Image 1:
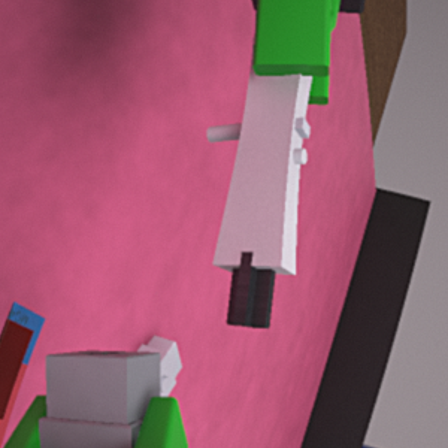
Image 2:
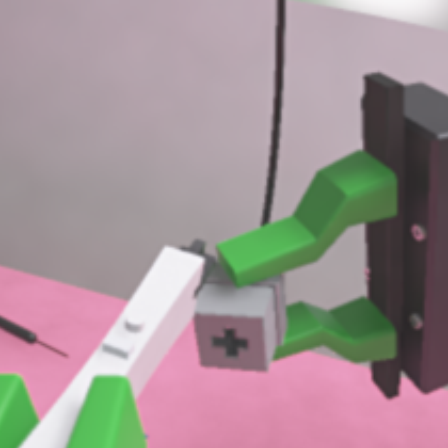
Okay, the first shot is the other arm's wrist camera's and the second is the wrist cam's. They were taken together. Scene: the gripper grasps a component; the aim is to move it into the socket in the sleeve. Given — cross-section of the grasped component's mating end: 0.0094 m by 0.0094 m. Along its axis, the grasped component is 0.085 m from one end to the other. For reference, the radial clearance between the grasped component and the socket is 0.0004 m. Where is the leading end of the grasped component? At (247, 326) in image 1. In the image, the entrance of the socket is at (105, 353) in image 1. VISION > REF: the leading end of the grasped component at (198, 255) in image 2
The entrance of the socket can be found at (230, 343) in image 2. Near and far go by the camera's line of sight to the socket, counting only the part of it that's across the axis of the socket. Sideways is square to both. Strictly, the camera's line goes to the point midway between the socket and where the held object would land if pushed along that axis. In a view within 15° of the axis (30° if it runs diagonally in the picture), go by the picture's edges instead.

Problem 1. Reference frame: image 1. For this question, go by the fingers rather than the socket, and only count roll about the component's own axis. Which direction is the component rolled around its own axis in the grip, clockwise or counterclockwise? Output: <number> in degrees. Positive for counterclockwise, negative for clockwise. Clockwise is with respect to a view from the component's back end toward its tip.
-16

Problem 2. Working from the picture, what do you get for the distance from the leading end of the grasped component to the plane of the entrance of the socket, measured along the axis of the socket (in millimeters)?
6.7 mm

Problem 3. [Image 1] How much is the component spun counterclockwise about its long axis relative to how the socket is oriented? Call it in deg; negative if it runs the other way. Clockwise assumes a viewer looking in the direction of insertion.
-15

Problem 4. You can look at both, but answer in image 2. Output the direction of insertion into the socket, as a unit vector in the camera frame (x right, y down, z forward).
[0.13, -0.66, 0.74]

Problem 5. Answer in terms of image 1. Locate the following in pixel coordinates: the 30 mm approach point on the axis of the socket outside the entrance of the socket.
(111, 224)

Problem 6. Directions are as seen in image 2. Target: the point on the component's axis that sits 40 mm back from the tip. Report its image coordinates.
(132, 352)

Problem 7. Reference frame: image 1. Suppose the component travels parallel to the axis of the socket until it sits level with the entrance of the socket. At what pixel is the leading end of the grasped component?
(246, 356)

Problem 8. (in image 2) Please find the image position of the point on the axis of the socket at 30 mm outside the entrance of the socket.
(202, 421)

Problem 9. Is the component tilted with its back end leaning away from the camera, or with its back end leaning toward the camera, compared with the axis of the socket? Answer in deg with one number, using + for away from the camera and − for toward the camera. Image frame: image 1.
2

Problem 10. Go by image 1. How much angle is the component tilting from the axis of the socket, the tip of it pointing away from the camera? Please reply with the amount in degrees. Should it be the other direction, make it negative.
-2

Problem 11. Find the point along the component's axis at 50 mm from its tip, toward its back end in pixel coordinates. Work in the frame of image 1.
(273, 122)

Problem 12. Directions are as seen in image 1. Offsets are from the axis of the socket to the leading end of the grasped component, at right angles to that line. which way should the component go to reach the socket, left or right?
left

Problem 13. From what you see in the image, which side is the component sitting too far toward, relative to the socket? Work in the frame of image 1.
The right

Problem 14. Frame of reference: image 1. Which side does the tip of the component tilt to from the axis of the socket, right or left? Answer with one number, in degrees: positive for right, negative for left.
-5

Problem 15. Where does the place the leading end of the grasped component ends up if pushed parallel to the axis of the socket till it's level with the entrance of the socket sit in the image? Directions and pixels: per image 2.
(205, 241)

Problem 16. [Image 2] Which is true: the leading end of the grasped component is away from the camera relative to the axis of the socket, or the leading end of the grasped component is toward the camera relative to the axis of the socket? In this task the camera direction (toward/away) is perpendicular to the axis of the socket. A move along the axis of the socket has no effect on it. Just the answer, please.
Toward

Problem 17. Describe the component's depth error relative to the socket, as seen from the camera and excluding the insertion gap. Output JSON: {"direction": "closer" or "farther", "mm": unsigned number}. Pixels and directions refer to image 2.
{"direction": "closer", "mm": 28.6}
